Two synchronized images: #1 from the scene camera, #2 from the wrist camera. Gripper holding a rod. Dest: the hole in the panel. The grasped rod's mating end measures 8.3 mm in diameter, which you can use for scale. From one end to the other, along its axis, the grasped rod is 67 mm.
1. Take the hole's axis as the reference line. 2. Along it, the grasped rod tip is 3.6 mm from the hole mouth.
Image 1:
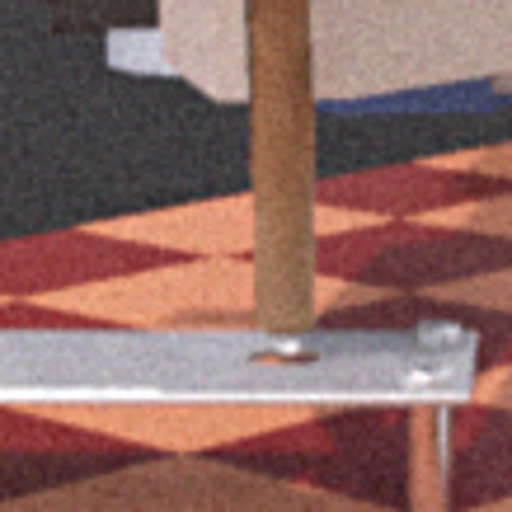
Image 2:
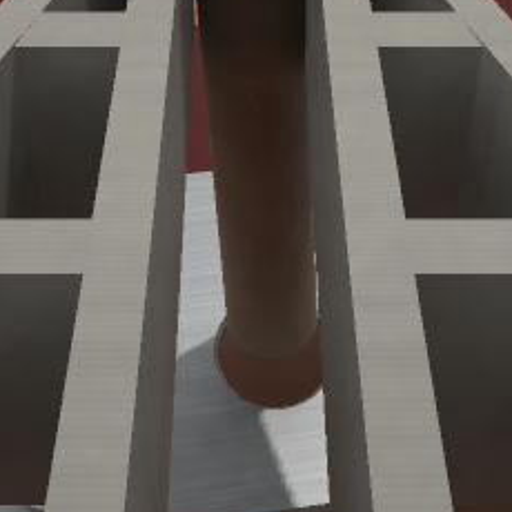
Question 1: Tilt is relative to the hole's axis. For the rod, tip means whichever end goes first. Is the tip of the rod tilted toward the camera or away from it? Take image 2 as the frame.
toward
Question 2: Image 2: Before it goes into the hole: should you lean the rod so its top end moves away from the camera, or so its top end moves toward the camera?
toward
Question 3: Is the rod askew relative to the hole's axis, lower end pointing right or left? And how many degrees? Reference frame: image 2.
1.7 degrees right
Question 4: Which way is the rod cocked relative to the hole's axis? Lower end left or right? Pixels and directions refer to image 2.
Right
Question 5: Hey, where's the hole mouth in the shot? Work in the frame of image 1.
[284, 355]
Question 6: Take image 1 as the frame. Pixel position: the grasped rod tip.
[285, 329]
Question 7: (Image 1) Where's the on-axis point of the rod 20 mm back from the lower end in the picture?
[283, 188]
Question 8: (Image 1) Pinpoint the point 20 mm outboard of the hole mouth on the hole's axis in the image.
[281, 211]
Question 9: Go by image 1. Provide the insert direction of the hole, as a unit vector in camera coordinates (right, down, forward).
[0.03, 0.97, 0.24]
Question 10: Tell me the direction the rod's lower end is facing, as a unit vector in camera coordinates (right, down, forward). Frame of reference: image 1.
[0.02, 0.94, 0.34]
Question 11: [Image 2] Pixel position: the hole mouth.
[274, 348]
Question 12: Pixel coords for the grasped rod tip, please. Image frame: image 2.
[272, 326]
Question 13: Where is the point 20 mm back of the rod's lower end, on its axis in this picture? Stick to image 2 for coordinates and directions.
[262, 166]
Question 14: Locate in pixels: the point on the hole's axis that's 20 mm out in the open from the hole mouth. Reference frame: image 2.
[272, 212]
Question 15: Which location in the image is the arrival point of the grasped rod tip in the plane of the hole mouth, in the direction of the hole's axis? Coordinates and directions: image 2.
[273, 348]
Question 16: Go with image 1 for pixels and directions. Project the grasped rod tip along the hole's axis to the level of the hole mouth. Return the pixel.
[286, 355]
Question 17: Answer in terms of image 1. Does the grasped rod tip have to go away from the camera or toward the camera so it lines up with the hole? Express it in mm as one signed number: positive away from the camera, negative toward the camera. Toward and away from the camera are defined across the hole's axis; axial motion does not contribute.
0
